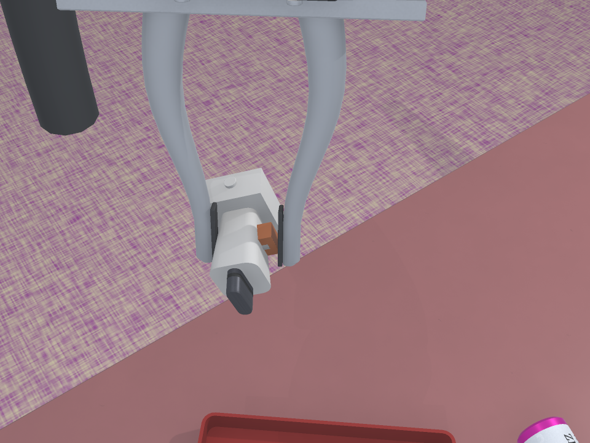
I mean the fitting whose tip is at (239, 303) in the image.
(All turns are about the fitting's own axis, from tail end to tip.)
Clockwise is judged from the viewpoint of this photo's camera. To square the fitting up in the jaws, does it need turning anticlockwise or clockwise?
clockwise
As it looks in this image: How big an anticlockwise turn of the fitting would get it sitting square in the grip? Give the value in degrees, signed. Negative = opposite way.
-17
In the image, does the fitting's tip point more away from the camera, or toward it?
toward
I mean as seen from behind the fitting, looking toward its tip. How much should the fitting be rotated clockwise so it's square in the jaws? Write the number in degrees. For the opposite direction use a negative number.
-17
